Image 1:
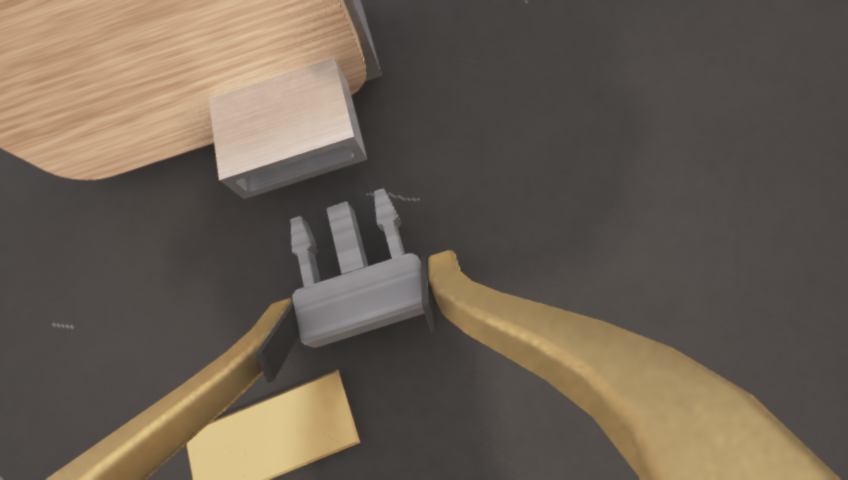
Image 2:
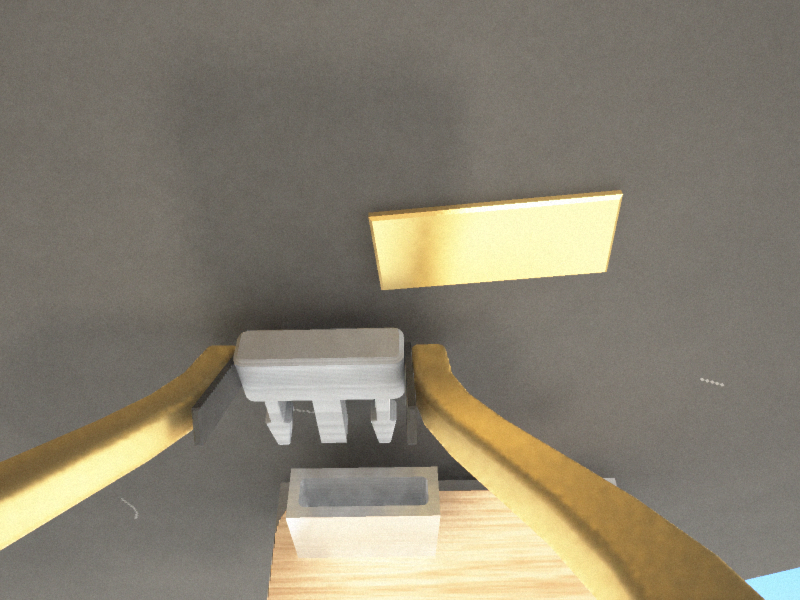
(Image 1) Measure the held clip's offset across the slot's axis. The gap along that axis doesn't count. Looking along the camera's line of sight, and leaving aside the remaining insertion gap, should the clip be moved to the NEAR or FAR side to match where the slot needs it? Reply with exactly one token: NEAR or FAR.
NEAR

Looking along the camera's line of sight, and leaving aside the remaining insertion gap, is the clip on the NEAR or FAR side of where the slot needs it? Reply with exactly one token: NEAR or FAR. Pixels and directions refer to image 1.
FAR

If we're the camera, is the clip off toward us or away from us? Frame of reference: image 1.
away from us

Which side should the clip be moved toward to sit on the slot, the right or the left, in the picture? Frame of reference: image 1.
left
